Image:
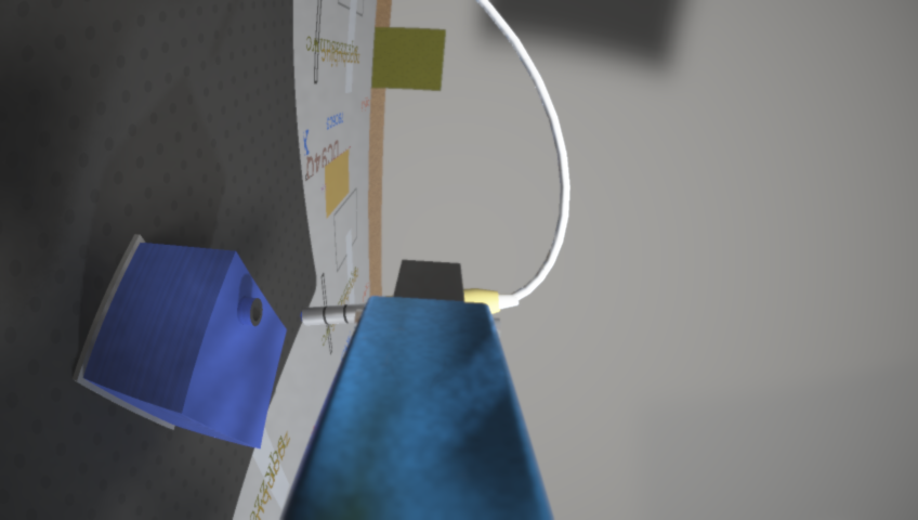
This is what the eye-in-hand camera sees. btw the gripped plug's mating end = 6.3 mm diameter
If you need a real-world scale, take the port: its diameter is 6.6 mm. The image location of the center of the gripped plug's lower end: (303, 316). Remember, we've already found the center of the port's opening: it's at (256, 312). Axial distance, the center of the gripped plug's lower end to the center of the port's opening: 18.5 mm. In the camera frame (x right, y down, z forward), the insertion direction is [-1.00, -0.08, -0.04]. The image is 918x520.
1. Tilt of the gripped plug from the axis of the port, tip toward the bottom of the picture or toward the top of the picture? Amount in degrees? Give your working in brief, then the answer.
Tip at (303, 316)
50 mm back along its center line: (444, 306)
If it were straight, that would be at (445, 330)
The difference has a component of 23.5 px toward the top of the picture
At about 3.01 px/mm, that's 23.5 / 3.01 = 7.8 mm
Its rear end leans asin(7.8 / 50) = 9° that way, so its tip points toward the bottom of the picture
=> 9 degrees down
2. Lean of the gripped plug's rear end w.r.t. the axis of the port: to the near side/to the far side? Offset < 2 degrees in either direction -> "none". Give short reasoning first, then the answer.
If it were straight, the gripped plug would be seen about 70° from end-on
It's seen about 63° from end-on
Its rear end leans 70 - 63 = 7° to the near side, so its tip points to the far side
=> Near side
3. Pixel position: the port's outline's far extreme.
(260, 312)
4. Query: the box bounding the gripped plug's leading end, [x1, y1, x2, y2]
[300, 310, 306, 322]
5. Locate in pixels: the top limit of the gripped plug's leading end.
(303, 310)
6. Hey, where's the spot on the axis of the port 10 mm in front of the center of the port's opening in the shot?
(280, 315)
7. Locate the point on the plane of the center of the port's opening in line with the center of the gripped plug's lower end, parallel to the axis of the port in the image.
(257, 310)
